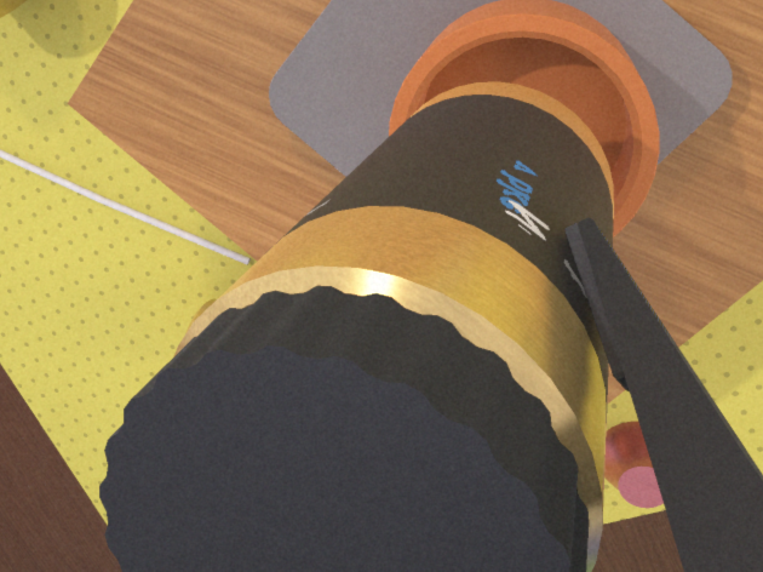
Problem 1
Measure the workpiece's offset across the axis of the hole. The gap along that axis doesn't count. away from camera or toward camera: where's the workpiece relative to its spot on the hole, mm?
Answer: away from camera, 2.9 mm

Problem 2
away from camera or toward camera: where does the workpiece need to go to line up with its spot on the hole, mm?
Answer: toward camera, 2.9 mm

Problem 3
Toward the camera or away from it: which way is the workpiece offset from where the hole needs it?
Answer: Away

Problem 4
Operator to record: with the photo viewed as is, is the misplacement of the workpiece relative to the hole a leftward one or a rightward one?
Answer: Leftward

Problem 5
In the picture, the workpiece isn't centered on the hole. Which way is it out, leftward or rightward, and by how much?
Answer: Leftward, 4.2 mm

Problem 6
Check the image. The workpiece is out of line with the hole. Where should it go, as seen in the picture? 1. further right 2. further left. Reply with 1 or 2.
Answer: 1

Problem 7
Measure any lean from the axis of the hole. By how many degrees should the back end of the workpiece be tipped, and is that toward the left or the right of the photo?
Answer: 5.7°, toward the right.

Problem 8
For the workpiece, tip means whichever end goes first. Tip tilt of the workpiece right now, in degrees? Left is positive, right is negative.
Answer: -5.7°

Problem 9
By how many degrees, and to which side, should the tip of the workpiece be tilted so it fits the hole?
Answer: 5.7° to the left
